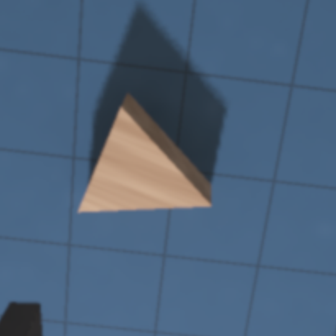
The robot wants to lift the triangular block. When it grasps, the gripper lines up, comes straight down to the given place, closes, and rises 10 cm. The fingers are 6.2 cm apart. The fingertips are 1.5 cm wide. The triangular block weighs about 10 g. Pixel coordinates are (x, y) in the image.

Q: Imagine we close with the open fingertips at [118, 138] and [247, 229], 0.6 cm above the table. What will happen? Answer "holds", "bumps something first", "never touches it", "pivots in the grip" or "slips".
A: bumps something first
